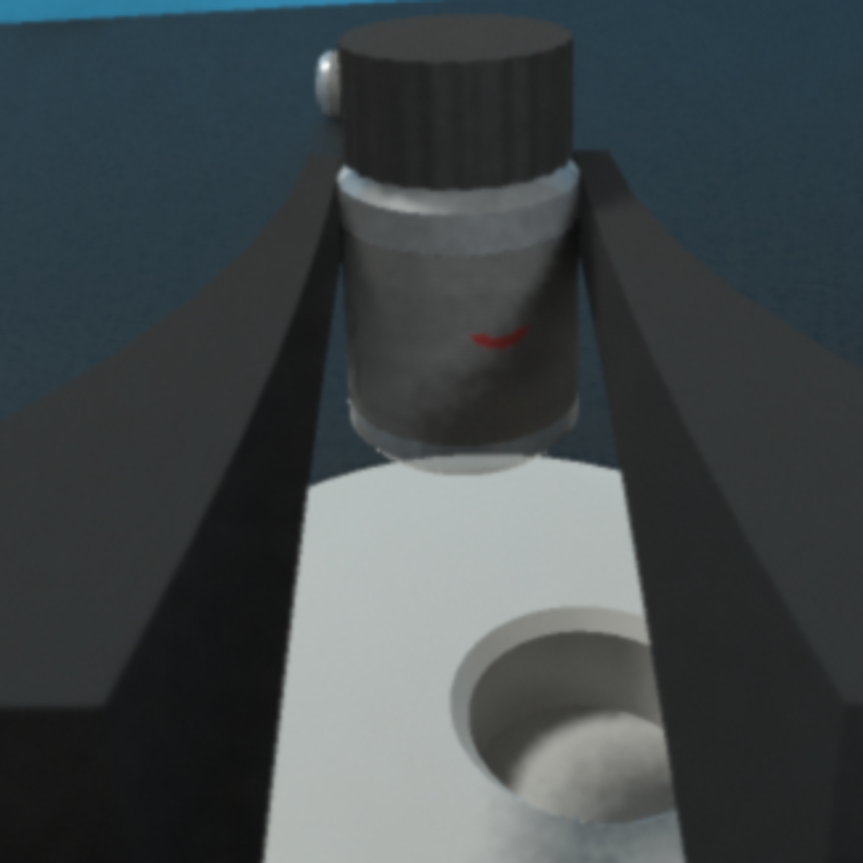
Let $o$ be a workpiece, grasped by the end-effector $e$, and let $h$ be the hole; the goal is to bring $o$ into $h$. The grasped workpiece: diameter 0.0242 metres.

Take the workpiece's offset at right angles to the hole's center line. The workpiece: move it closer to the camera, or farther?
Closer
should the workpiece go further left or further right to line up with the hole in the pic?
further right
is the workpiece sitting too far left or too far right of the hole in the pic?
too far left
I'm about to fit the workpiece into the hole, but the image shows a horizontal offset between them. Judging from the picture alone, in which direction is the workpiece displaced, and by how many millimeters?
Left, 14 mm.
